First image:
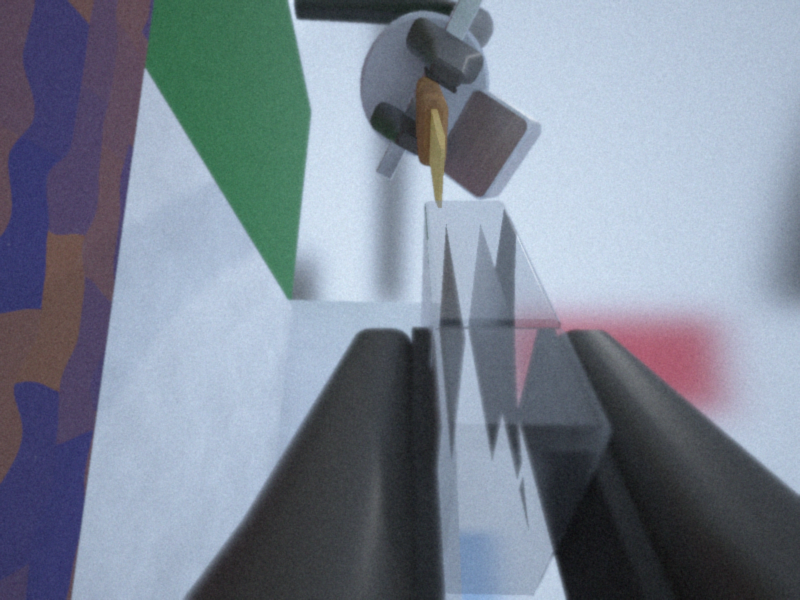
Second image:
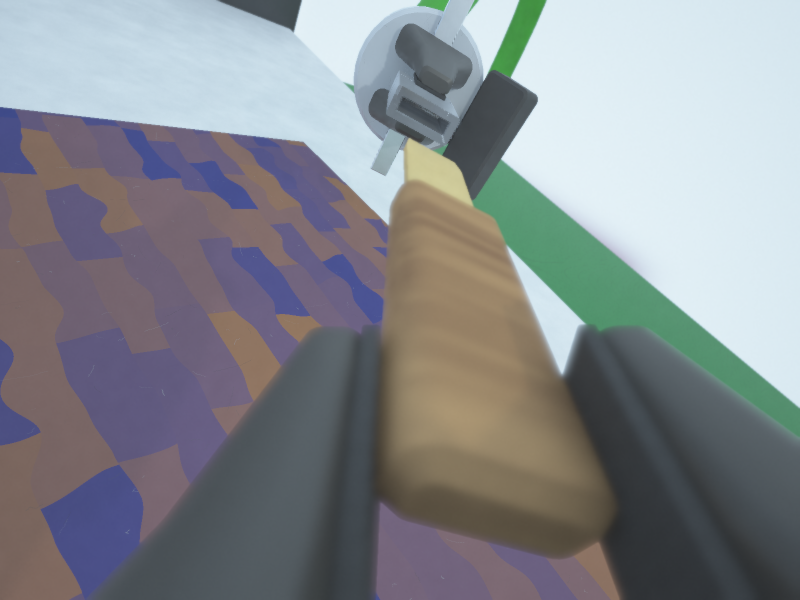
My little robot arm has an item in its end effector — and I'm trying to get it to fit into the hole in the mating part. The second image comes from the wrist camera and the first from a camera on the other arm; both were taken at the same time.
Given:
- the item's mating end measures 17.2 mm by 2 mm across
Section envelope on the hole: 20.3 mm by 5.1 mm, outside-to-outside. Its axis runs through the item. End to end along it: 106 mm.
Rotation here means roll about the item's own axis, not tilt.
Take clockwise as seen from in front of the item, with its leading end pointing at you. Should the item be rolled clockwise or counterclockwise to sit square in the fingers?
Clockwise

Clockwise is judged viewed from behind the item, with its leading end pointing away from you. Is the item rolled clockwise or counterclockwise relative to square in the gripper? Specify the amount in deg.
Clockwise, 28°
